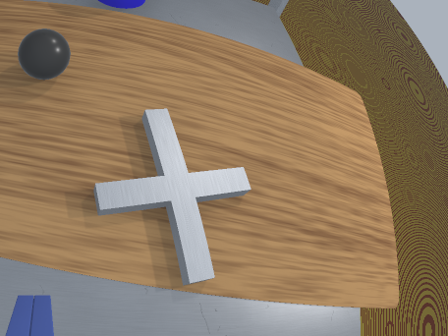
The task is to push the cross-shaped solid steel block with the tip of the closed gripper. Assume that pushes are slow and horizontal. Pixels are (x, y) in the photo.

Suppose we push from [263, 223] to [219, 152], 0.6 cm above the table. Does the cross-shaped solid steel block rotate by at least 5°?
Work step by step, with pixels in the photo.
In the photo, it goes mostly up.
The center of mass is at [177, 189].
The push's line passes right of the center of mass.
Pushing up, right of the center of mass, turns it counterclockwise.
Answer: Yes
